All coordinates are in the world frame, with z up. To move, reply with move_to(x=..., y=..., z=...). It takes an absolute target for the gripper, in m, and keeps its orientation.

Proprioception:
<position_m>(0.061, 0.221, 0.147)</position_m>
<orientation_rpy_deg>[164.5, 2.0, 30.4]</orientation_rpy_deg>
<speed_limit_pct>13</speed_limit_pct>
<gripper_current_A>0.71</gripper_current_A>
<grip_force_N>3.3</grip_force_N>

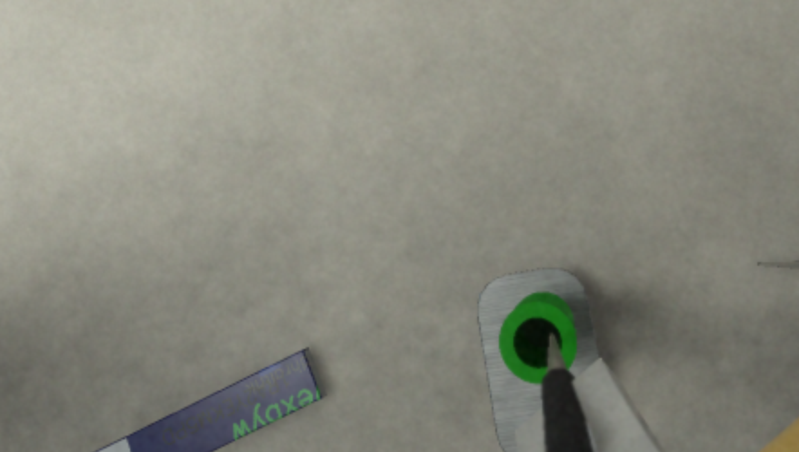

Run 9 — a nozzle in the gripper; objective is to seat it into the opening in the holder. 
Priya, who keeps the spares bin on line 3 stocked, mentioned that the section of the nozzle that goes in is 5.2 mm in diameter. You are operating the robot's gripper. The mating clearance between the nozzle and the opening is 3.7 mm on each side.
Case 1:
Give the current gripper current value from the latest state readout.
0.71 A
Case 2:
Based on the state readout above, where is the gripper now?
(0.061, 0.221, 0.147)
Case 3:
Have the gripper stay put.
move_to(x=0.061, y=0.221, z=0.147)
